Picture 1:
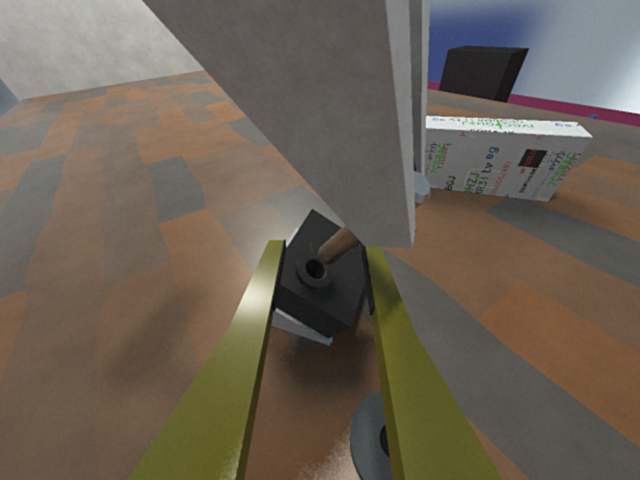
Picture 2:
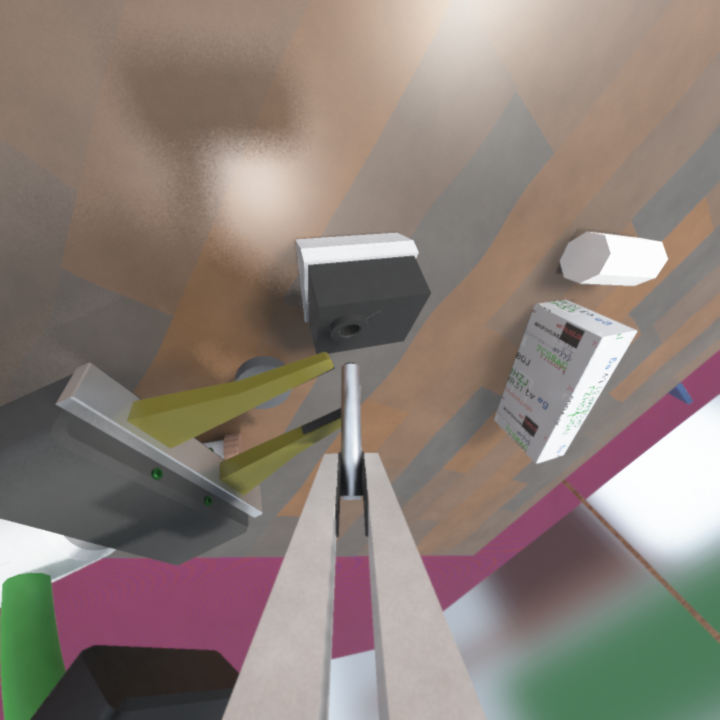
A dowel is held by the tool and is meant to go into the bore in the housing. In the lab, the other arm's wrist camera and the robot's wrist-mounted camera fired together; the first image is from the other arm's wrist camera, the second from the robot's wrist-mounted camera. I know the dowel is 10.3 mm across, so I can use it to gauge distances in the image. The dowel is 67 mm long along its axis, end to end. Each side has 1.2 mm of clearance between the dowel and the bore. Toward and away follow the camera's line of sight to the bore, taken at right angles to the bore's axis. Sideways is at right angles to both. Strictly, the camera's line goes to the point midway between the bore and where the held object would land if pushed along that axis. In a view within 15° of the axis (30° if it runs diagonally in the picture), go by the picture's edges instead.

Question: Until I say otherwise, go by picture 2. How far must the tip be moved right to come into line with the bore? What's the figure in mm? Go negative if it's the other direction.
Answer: 5
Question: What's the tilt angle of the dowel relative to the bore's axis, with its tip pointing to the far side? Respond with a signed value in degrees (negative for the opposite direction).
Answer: 2.4
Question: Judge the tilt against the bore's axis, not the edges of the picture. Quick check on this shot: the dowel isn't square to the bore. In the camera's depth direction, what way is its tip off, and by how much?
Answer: Away from the camera, 2.4°
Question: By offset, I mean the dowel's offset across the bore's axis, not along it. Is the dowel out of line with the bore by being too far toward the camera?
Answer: Yes
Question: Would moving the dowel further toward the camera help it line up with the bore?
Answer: No
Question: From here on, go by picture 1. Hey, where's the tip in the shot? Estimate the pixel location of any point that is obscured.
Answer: (326, 255)
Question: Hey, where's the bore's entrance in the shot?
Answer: (316, 268)
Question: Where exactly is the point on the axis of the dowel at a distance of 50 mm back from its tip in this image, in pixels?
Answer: (381, 212)
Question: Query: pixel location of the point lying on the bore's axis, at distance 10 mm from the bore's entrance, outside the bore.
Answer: (323, 261)
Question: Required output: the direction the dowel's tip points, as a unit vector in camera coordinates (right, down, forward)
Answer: [-0.34, 0.34, 0.88]
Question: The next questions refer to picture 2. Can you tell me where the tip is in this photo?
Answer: (350, 365)
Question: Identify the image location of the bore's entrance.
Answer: (349, 331)
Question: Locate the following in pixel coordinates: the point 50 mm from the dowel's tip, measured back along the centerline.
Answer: (351, 459)
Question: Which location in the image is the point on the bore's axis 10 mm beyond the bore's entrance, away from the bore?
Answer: (354, 345)
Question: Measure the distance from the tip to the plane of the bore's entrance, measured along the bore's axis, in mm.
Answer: 23 mm
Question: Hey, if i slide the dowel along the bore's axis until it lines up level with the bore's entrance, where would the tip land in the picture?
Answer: (340, 330)
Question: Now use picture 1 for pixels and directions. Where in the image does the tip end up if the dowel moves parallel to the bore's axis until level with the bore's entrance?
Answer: (309, 274)
